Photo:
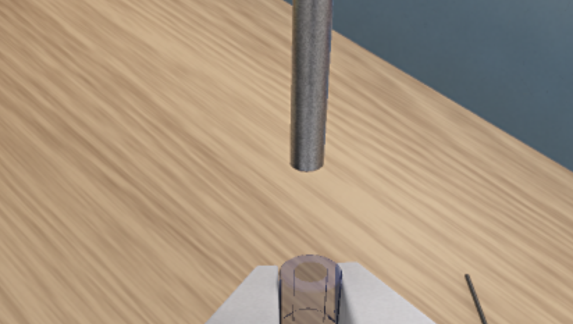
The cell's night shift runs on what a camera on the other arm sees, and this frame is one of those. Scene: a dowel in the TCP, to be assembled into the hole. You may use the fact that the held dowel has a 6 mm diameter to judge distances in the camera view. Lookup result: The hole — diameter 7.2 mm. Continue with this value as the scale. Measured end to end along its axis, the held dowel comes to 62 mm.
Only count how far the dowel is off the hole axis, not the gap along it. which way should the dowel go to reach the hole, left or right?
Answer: right
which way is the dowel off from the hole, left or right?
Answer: left
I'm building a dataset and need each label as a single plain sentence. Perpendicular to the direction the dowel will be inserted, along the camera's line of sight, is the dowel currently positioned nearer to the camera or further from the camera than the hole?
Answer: It is positioned nearer to the camera.
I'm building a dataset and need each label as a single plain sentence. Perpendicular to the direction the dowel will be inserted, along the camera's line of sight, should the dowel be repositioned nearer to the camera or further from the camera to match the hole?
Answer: It should be repositioned further from the camera.
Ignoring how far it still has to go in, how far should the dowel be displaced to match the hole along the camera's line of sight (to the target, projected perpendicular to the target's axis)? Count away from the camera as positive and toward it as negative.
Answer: +3.7 mm
